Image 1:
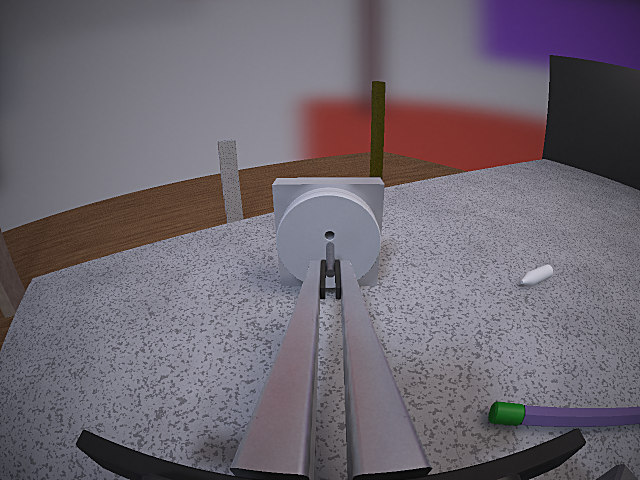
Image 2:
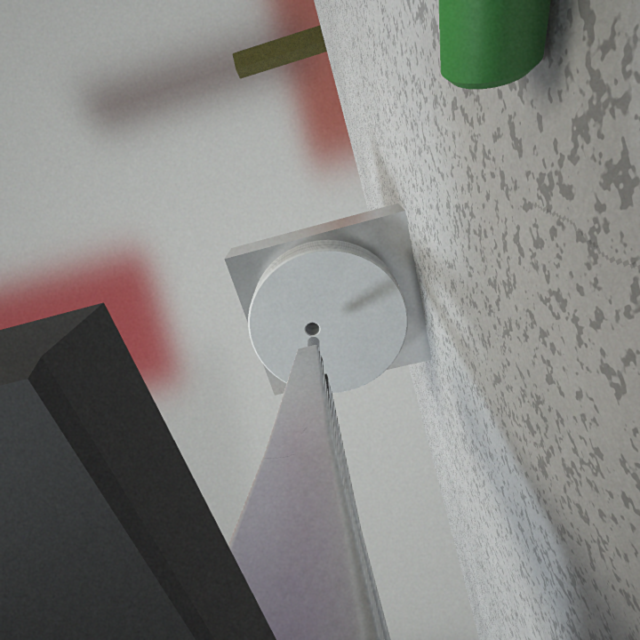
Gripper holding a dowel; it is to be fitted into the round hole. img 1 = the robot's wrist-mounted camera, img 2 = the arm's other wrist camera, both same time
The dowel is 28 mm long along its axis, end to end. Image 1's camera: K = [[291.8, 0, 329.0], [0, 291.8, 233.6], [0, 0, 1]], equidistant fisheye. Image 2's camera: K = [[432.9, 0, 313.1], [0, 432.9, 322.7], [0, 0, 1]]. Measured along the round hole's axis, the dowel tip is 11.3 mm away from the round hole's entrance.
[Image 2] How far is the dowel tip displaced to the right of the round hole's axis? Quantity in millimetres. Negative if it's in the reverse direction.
0
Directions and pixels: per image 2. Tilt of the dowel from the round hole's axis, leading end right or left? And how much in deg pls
Hard to tell from this view: probably between 10 degrees left and 29 degrees right. I'd look again from closer, or from another side.
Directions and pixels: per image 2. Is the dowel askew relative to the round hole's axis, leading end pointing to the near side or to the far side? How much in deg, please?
Unclear from this view: probably between 26 degrees to the near side and 17 degrees to the far side. A closer look or another angle would help.
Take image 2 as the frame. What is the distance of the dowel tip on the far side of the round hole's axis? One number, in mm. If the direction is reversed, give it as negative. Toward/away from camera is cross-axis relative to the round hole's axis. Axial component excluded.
0
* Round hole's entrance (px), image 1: (329, 235)
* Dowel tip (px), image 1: (330, 245)
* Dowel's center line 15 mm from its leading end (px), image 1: (330, 259)
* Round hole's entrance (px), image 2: (312, 329)
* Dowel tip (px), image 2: (313, 342)
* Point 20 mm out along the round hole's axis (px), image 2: (312, 354)
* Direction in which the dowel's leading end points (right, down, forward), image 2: [0.00, -0.42, 0.91]
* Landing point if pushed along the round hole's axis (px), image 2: (313, 328)
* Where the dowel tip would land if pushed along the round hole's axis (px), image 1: (330, 236)
